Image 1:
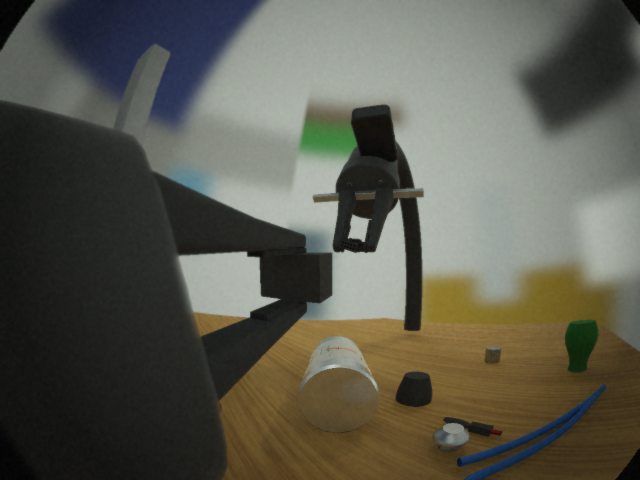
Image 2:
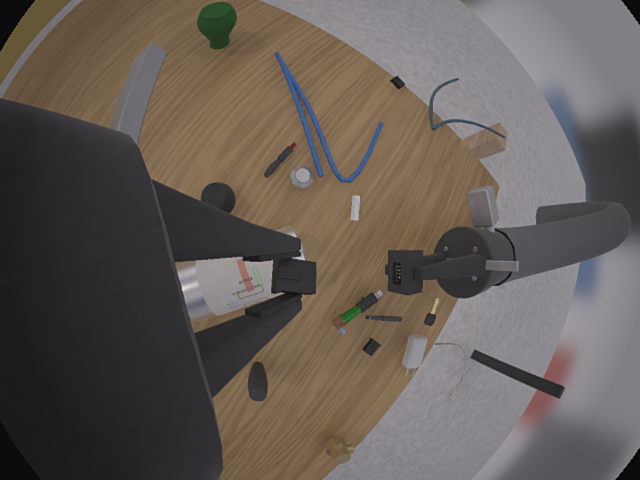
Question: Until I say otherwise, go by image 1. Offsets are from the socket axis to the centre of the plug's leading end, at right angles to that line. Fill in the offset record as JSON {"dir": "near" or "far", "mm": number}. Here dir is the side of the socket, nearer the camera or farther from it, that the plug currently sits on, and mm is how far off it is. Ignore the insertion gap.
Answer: {"dir": "near", "mm": 7.6}

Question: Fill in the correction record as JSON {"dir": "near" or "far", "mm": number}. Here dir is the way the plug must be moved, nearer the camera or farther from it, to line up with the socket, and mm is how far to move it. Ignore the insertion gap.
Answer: {"dir": "far", "mm": 7.6}

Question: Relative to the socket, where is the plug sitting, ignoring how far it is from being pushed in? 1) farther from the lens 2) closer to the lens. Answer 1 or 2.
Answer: 2

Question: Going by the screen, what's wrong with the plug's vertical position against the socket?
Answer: It's high

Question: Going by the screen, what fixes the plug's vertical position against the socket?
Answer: Bring it lower

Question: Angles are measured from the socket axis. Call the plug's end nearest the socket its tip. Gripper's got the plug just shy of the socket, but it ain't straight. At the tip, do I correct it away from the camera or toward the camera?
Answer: Toward

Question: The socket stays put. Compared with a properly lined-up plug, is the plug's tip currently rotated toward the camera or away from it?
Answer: The tip is rotated 10° away from the camera.
